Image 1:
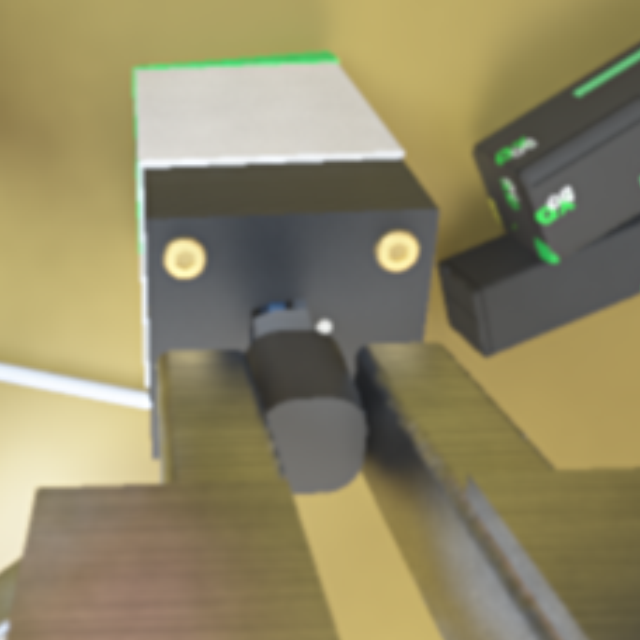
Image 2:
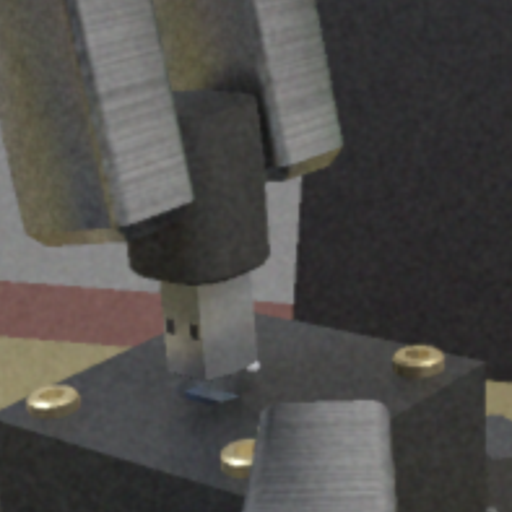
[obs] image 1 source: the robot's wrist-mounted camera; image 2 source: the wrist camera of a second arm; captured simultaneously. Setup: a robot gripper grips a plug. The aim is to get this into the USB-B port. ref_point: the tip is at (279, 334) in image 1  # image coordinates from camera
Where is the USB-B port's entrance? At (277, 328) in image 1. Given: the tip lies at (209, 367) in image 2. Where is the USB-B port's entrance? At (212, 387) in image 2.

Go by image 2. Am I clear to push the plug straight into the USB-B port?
Yes. It's lined up and straight, so guide it straight in.
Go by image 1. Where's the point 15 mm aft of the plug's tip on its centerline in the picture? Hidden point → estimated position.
(294, 386)
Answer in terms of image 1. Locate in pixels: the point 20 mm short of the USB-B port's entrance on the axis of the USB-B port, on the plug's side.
(296, 397)
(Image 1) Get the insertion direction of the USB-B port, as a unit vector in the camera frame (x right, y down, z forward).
[-0.01, -0.52, 0.86]
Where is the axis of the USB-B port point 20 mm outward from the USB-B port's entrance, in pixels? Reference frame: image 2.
(196, 215)
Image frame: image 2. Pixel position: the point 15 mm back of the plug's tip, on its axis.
(197, 238)
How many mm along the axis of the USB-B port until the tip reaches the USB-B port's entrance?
2.4 mm
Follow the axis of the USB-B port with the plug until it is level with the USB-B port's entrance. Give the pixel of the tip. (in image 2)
(211, 387)
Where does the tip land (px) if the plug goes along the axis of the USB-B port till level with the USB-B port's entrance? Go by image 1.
(277, 327)
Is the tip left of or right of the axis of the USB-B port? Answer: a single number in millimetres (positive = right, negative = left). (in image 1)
0.0
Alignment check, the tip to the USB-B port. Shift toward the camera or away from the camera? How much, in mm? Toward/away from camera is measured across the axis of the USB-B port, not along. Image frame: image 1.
0.1 mm away
